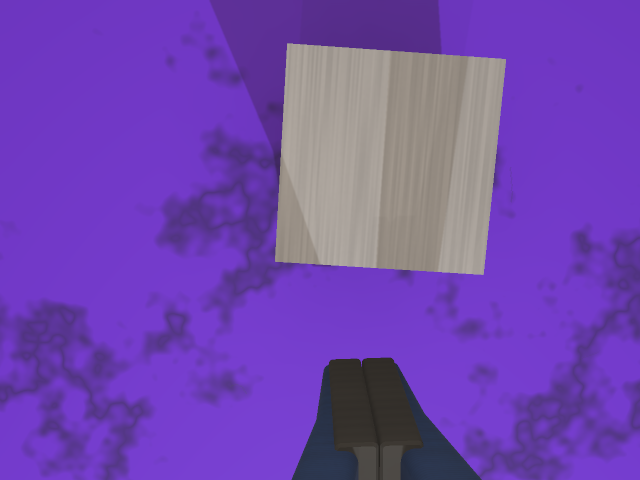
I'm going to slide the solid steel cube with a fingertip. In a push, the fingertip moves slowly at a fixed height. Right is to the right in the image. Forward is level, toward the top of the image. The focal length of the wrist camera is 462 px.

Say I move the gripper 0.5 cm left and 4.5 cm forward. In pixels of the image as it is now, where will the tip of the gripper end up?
(341, 207)

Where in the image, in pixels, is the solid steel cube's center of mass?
(374, 167)

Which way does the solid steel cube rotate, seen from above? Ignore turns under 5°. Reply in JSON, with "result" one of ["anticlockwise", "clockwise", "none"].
{"result": "clockwise"}

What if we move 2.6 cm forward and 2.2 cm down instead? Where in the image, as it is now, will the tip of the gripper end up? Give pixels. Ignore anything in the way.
(354, 270)

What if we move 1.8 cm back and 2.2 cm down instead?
(353, 417)

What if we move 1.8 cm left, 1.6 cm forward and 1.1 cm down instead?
(288, 311)

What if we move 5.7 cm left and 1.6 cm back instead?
(133, 452)

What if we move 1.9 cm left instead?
(283, 389)
